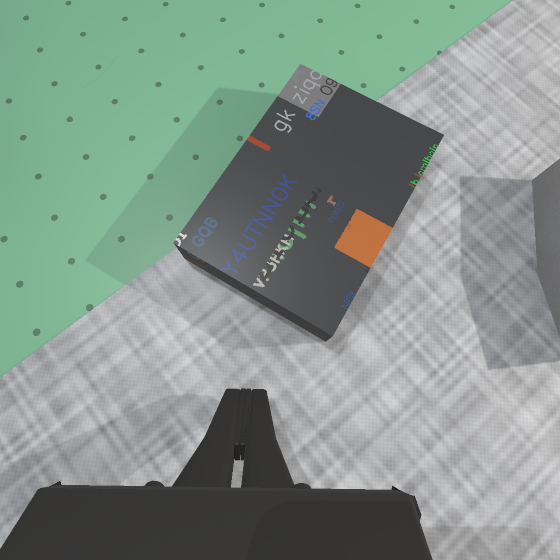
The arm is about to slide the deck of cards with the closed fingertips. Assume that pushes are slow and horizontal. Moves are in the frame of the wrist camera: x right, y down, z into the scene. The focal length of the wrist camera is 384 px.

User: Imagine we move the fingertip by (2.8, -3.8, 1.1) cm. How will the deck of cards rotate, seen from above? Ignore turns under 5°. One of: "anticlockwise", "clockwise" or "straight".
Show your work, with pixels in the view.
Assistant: The push goes from (246, 395) to (319, 291).
In the view, it goes mostly up.
The center of mass is at (312, 197).
The push's line passes right of the center of mass.
Pushing up, right of the center of mass, turns it counterclockwise.
Answer: anticlockwise
